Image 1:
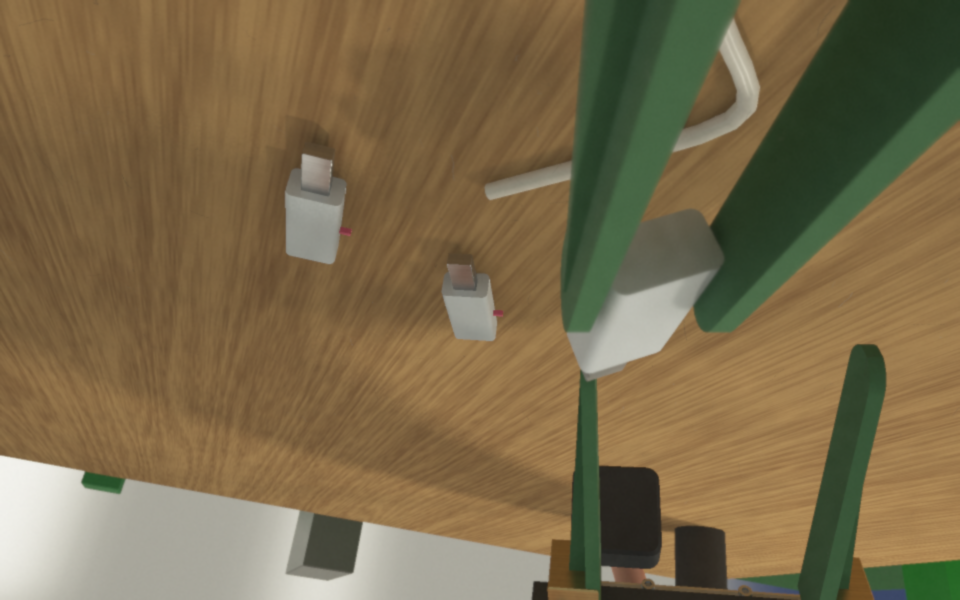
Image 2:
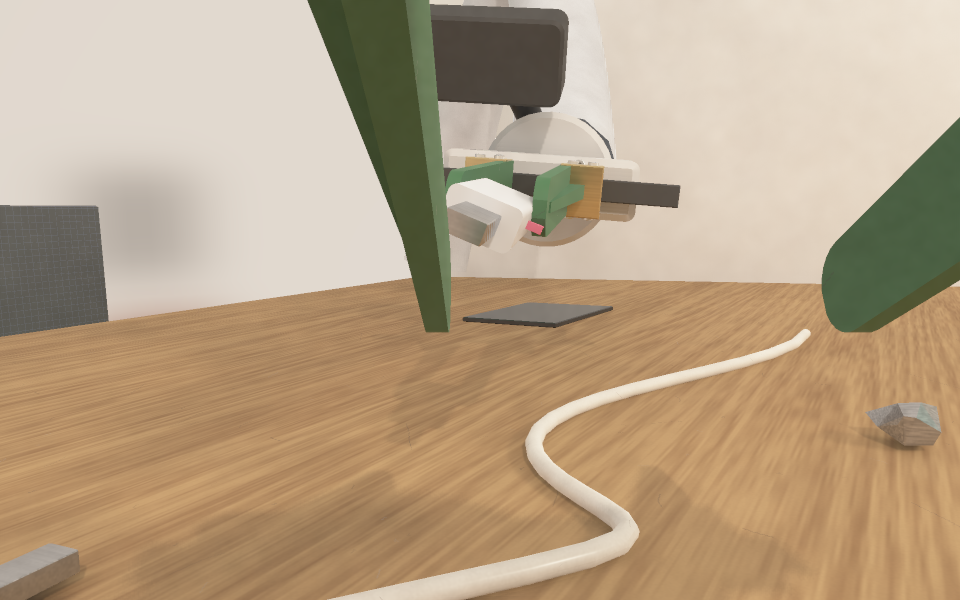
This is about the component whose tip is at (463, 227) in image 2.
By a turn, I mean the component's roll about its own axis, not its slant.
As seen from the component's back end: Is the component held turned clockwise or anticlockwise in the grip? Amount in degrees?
18 degrees anticlockwise
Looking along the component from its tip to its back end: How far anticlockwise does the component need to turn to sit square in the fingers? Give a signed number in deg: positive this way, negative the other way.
+18
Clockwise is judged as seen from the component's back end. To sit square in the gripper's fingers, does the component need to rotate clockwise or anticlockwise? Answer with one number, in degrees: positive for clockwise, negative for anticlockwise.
+18
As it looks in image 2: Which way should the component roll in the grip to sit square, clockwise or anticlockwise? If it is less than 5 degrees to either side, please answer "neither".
anticlockwise
